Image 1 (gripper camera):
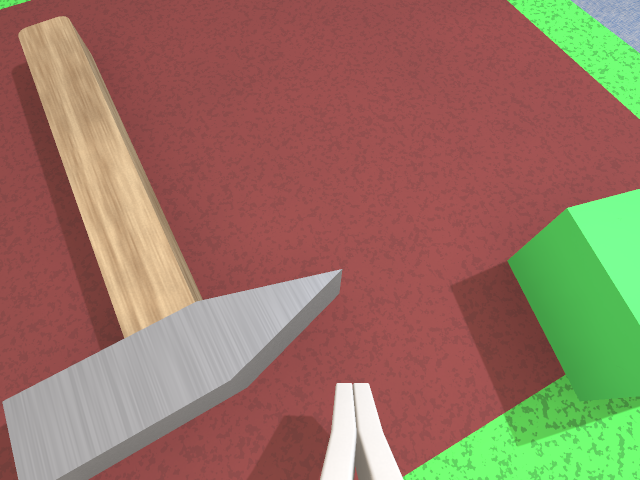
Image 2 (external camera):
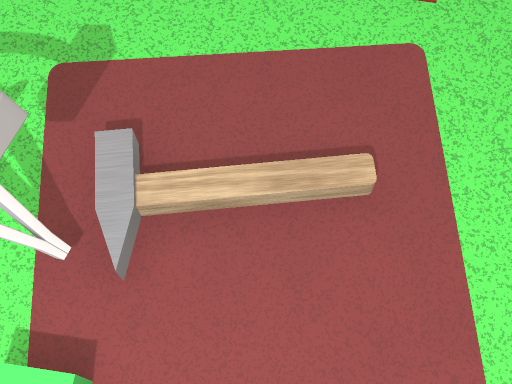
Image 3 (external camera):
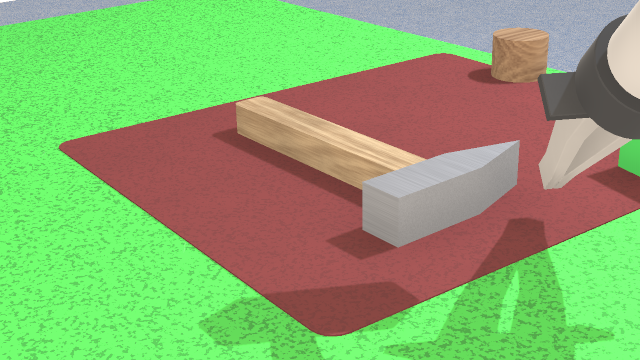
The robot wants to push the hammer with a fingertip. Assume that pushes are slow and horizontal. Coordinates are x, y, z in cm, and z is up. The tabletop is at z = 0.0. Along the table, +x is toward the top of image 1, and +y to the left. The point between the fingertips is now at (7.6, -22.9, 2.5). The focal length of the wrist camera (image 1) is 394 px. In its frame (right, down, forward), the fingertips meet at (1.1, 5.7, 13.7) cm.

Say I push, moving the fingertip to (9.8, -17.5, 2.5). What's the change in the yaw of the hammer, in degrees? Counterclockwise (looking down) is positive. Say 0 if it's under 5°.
11

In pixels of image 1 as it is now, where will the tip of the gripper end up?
(206, 340)

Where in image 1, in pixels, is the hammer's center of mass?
(165, 347)

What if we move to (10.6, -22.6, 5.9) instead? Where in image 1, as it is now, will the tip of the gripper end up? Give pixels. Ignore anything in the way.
(347, 290)

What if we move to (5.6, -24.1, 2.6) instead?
(390, 468)

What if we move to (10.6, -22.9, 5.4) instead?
(354, 294)
